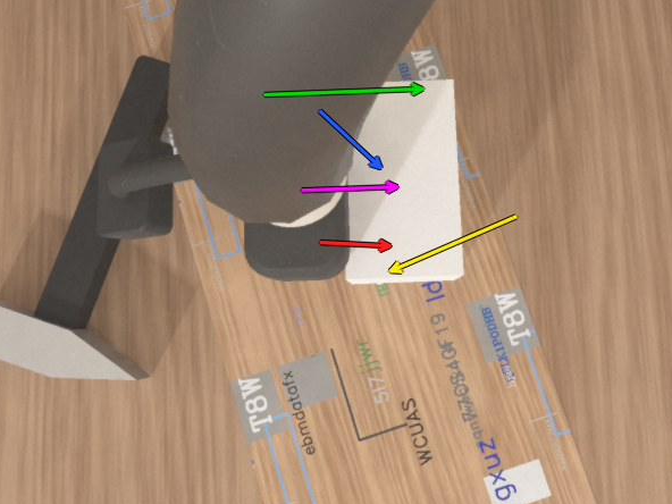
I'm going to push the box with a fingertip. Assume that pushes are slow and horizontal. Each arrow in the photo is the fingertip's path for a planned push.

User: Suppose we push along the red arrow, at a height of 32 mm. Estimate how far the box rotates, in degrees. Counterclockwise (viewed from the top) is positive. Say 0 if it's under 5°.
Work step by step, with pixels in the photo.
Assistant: The push goes from (320, 242) to (389, 245).
In the photo, it goes mostly right.
The center of mass is at (400, 187).
The push's line passes below the center of mass.
Pushing right, below the center of mass, turns it counterclockwise.
Answer: 22
